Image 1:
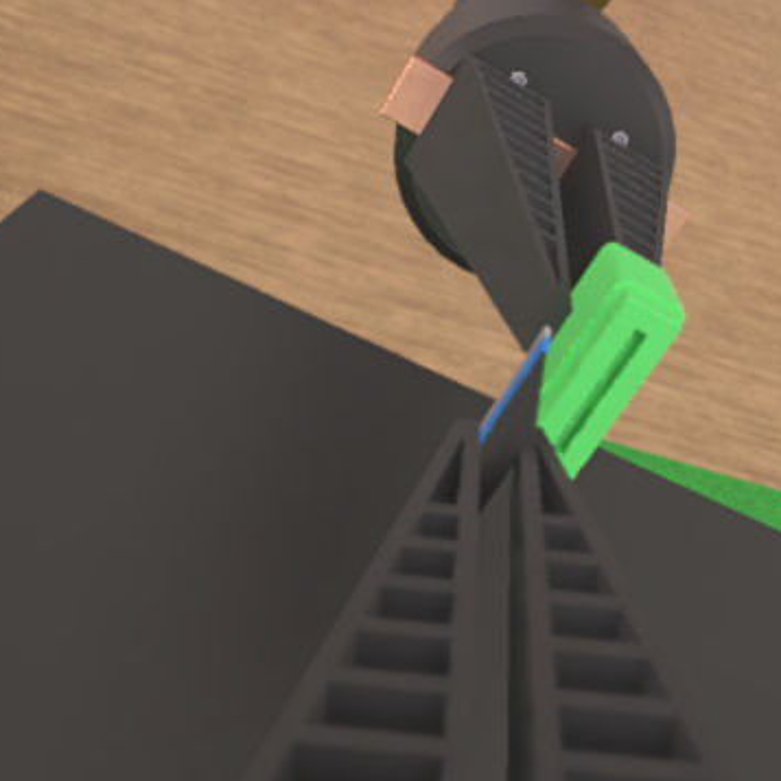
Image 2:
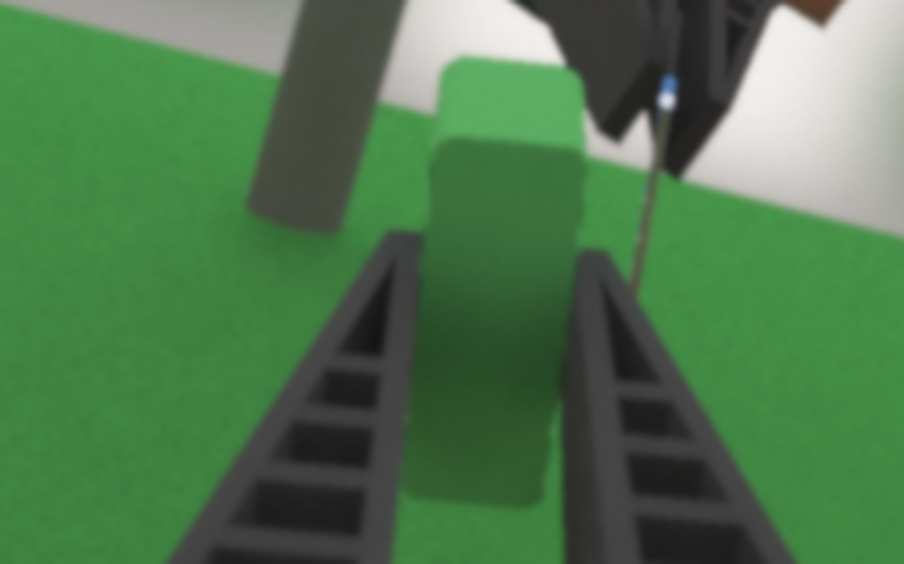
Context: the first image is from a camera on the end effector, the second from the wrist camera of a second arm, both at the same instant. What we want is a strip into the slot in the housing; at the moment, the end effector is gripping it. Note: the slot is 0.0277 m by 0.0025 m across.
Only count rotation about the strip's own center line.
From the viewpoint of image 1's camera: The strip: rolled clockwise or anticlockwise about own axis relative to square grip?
Clockwise
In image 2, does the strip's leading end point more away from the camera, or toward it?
Toward
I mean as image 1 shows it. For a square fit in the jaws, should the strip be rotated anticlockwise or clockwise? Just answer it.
Anticlockwise
